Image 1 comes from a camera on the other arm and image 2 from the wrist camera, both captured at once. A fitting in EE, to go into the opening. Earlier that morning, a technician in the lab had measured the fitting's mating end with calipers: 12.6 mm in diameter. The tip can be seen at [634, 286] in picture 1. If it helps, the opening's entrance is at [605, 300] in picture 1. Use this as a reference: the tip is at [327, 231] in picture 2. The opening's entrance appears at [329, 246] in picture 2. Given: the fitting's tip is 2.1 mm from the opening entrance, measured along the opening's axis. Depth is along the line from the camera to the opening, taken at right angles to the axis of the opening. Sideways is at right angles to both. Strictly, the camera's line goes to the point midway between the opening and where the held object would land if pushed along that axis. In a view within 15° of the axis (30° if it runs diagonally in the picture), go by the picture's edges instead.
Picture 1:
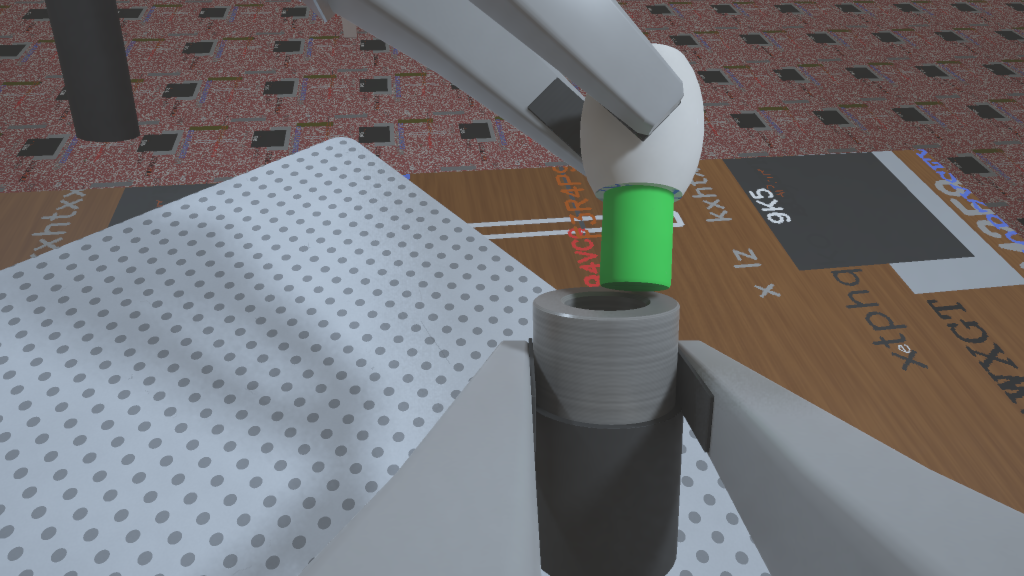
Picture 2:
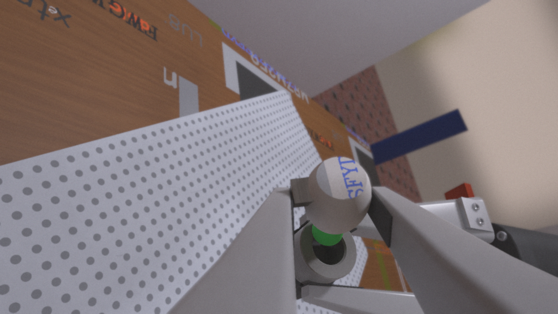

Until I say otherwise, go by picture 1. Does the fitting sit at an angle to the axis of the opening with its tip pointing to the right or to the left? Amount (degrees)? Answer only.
left, 1 degree
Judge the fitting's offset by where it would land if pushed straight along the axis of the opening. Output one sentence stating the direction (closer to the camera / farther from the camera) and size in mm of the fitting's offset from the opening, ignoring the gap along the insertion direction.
The fitting is 2.4 mm farther from the camera.
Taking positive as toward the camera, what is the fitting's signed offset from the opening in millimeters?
-2.4 mm
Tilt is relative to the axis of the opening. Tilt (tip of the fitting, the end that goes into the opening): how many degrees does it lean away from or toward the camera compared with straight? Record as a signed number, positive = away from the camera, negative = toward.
-19°
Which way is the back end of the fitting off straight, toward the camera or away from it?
Away from the camera, by 19°.
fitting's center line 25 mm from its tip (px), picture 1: [640, 152]
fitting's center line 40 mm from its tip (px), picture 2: [340, 180]
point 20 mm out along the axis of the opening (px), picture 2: [353, 231]
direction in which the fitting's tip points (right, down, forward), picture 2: [0.01, 0.58, 0.81]
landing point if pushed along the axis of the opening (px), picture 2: [325, 233]
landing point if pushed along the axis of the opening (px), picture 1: [634, 298]
